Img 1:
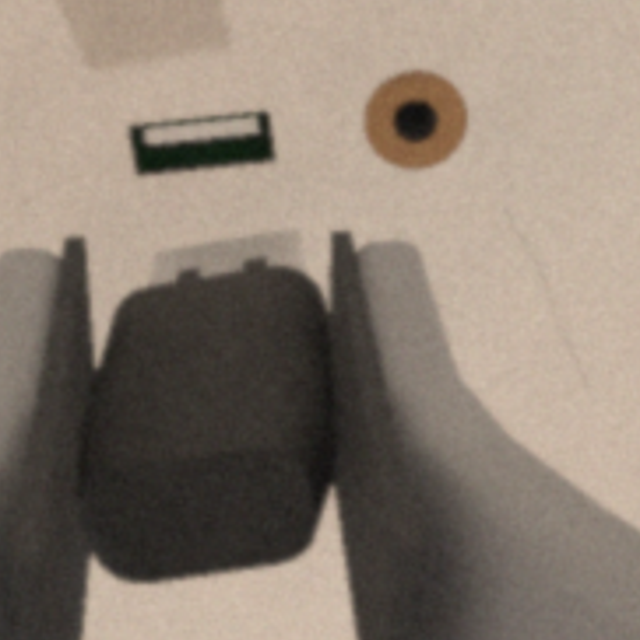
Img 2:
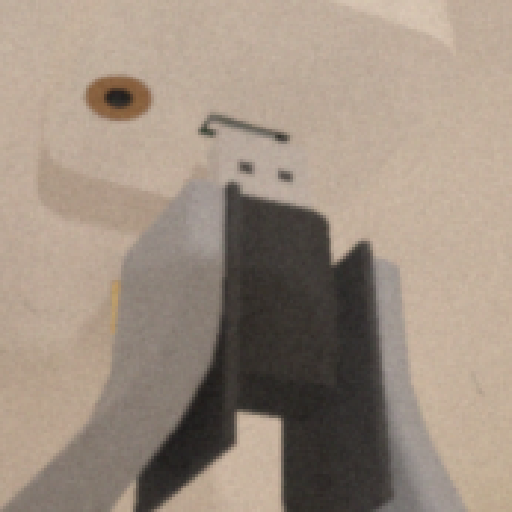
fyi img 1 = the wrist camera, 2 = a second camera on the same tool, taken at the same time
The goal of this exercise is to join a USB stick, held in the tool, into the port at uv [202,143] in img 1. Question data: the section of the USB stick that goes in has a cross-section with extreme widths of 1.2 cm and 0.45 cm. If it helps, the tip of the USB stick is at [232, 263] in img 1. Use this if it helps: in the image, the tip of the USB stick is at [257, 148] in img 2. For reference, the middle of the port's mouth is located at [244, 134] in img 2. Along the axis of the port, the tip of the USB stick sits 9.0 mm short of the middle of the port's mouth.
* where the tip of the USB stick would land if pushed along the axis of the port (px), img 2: [254, 96]
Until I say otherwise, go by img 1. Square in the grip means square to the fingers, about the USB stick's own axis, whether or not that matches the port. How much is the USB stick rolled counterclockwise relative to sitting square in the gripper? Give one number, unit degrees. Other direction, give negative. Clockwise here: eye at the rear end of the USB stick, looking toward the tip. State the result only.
11
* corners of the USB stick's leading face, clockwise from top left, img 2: [218, 126], [307, 147], [293, 168], [206, 148]
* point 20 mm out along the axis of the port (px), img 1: [181, 237]
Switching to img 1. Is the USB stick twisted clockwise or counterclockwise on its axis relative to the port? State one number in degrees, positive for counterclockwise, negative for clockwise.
4
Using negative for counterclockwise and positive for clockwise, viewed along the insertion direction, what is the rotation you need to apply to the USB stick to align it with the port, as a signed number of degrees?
+4°
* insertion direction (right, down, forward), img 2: [-0.02, -0.78, 0.62]
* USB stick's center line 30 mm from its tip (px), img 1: [205, 465]
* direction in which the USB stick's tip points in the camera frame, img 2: [-0.03, -0.78, 0.62]
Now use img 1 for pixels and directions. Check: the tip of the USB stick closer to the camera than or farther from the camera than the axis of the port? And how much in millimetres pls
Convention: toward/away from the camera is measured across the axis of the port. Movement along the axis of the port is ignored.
farther, 6.5 mm
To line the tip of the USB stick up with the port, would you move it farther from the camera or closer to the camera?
closer
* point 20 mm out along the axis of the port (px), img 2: [248, 253]
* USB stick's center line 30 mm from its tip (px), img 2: [267, 352]
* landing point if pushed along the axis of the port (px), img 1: [237, 220]
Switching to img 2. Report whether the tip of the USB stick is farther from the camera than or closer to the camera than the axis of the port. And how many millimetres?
closer, 7.5 mm
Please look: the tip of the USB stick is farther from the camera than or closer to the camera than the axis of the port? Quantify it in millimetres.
closer, 7.5 mm
